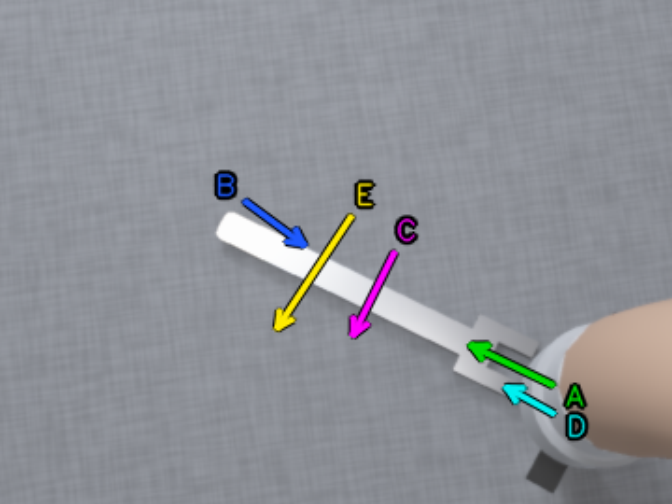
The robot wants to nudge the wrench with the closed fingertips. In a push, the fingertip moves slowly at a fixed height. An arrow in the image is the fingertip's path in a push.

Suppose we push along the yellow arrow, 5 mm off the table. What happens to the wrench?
It slides, and turns counterclockwise by about 30° (seen from above).
